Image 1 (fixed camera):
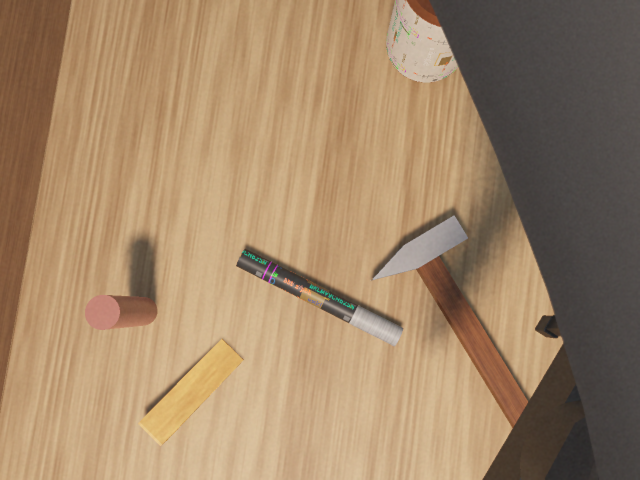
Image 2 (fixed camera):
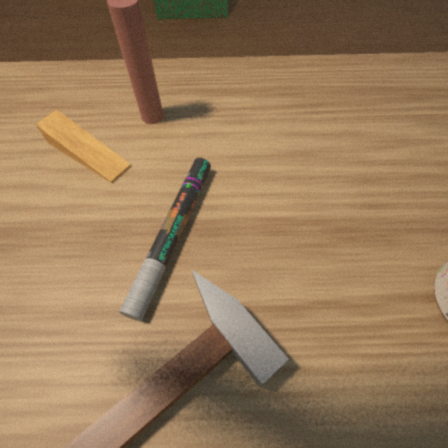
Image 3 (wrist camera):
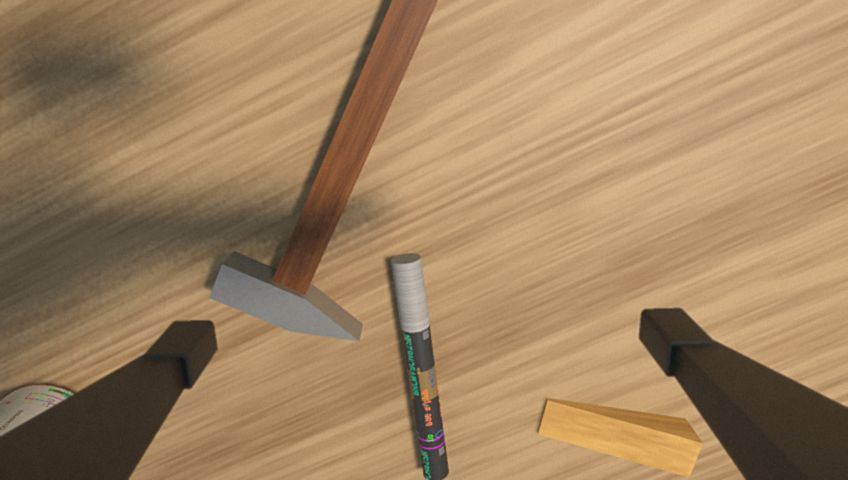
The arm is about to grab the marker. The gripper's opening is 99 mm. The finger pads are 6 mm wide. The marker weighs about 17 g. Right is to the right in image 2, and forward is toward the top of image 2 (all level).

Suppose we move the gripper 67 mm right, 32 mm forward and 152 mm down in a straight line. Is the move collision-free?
Yes.
